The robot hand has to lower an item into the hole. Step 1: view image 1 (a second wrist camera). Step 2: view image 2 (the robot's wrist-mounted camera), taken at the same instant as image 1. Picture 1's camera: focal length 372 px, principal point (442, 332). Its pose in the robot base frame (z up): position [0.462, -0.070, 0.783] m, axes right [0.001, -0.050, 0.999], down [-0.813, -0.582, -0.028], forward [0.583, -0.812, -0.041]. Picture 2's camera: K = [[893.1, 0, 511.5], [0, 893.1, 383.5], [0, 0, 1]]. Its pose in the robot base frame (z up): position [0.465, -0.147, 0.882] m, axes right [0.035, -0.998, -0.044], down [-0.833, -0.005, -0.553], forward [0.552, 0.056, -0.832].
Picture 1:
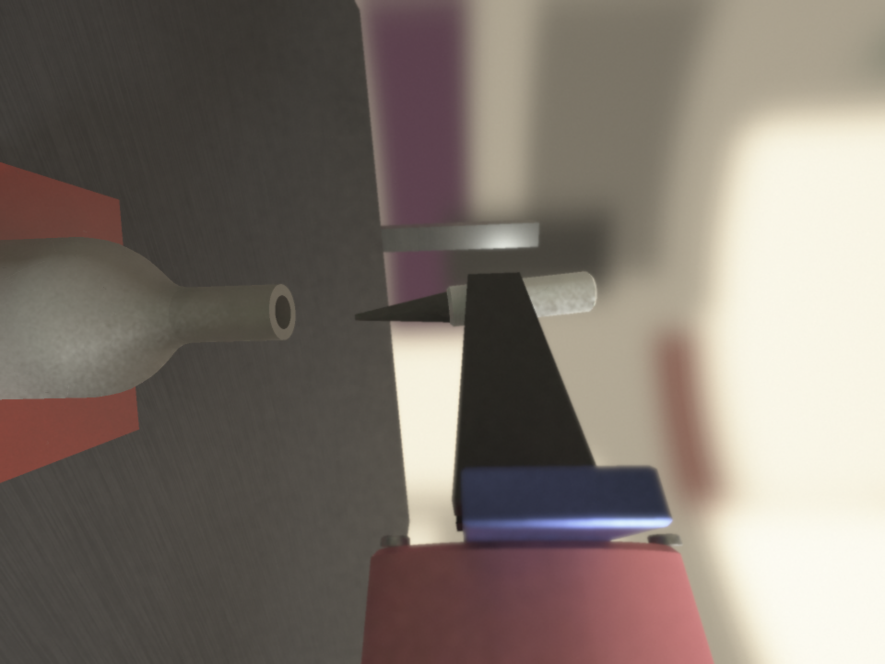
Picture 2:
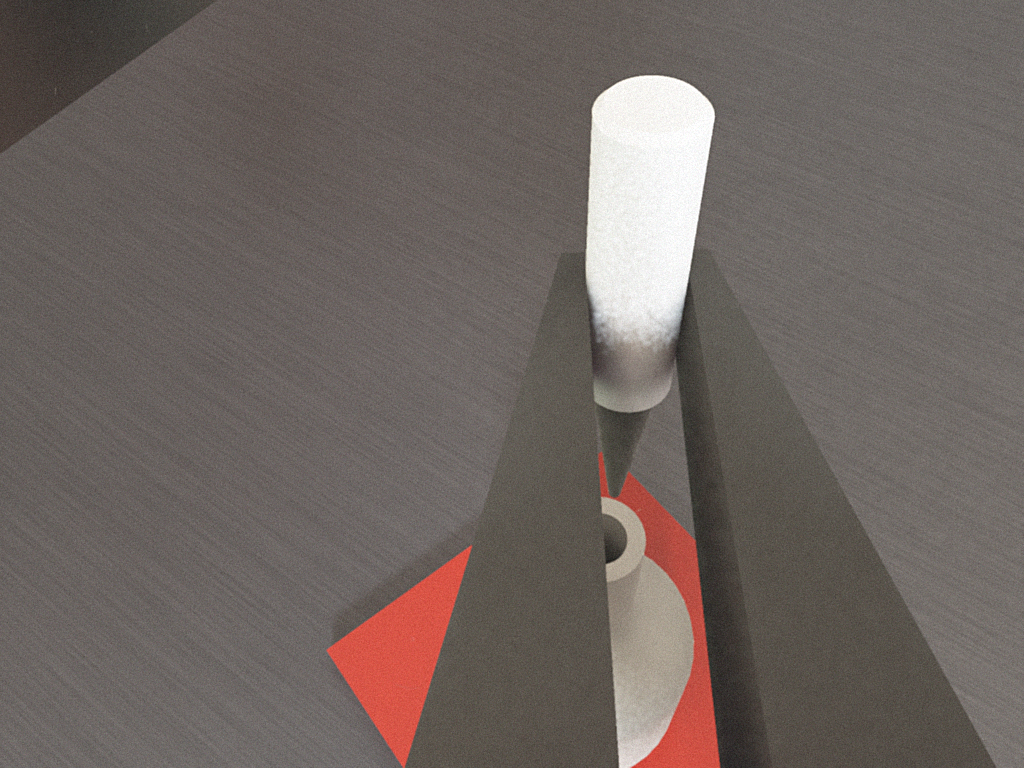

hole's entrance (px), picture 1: (283, 312)
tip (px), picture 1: (355, 317)
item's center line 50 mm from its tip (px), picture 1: (522, 298)
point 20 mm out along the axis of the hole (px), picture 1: (349, 310)
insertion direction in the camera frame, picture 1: [-1.00, 0.03, 0.04]
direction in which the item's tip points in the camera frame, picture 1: [-0.99, 0.11, -0.03]
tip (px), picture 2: (614, 492)
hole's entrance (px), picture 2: (599, 538)
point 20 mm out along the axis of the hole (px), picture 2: (604, 488)
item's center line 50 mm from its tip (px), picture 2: (638, 258)
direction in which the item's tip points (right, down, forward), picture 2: [0.03, 0.64, 0.77]
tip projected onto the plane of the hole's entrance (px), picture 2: (608, 546)
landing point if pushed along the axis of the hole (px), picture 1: (283, 319)
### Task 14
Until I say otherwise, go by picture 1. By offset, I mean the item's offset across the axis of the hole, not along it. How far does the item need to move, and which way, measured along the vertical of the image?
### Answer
2.2 mm toward the top
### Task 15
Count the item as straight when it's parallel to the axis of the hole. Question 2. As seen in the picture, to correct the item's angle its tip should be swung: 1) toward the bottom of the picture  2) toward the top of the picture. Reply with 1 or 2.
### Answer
2
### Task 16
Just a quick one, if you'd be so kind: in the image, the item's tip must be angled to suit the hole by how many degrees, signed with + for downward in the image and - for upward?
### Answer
-5°
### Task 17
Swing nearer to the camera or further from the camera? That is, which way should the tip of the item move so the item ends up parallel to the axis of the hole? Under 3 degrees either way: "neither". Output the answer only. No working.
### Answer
further
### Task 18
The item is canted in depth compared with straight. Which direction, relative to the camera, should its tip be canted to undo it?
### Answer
Away from the camera
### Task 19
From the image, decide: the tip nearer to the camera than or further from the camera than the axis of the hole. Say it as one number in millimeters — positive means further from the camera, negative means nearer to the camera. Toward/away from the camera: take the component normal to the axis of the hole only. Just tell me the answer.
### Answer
0.2
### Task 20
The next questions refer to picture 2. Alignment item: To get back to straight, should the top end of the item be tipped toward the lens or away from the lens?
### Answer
The top end should be tipped 6° toward the lens.
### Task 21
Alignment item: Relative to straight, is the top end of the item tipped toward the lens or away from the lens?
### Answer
The top end is tipped 6° away from the lens.
